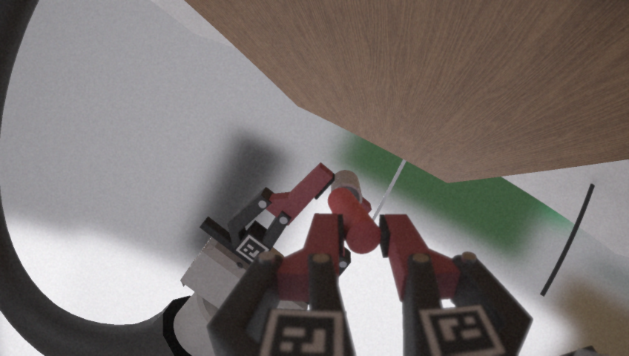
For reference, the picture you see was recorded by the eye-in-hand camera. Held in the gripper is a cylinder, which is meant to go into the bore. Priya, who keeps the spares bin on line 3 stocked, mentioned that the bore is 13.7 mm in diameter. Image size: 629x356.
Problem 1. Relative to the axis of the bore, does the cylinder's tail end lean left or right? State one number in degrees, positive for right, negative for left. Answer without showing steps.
10.2

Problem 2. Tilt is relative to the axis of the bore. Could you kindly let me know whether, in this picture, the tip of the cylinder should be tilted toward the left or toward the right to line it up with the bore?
The tip should be tilted toward the right.

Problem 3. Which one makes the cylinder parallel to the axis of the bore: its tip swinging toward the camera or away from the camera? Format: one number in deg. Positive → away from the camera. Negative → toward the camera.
-4.0

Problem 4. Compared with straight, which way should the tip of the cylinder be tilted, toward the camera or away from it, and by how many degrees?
Toward the camera, 4.0°
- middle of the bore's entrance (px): (346, 198)
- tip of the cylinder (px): (340, 200)
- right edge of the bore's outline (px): (359, 197)
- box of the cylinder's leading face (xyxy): [327, 187, 353, 212]
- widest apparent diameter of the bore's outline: 27 px
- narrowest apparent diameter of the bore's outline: 25 px
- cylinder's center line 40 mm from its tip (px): (360, 231)
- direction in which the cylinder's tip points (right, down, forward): [-0.11, -0.23, 0.97]
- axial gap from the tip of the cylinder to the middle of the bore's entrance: 1.9 mm
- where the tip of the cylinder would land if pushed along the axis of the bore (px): (340, 198)
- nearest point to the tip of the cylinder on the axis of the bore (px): (346, 200)
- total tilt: 11.0°
